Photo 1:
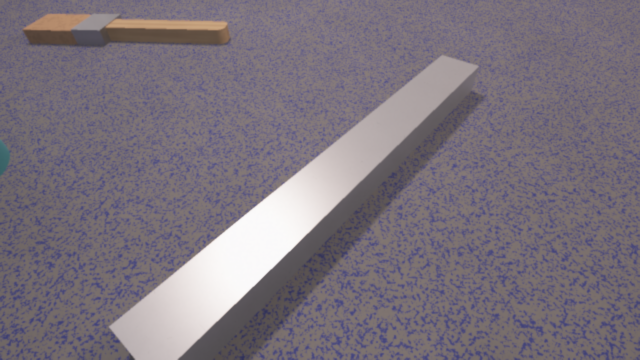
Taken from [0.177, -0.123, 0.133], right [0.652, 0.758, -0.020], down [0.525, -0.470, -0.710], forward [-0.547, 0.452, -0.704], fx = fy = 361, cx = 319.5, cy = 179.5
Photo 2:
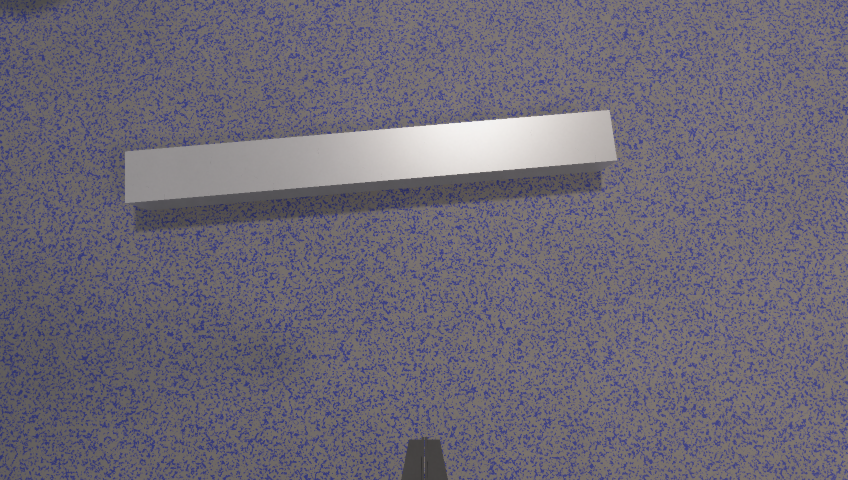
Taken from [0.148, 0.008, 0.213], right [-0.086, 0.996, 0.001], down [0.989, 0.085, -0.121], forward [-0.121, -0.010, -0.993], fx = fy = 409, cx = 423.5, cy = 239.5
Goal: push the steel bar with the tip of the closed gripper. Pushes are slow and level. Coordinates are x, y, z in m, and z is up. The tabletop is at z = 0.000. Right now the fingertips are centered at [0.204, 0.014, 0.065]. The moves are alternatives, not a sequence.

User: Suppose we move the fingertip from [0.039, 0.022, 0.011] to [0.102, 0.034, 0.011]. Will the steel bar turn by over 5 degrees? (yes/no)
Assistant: yes

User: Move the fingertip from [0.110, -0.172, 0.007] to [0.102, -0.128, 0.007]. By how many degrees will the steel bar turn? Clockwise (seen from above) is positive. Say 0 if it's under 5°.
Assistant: 0

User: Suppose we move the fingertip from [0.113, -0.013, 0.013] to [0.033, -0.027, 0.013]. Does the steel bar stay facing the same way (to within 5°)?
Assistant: No

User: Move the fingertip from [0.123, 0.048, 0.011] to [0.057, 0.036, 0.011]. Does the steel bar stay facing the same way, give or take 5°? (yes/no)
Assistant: no

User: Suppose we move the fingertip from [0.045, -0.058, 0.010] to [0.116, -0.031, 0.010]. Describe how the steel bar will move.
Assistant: It slides, and turns counterclockwise by about 25° (seen from above).

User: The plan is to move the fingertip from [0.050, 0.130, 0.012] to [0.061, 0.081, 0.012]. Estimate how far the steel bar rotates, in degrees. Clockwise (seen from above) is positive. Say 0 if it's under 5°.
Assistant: 0
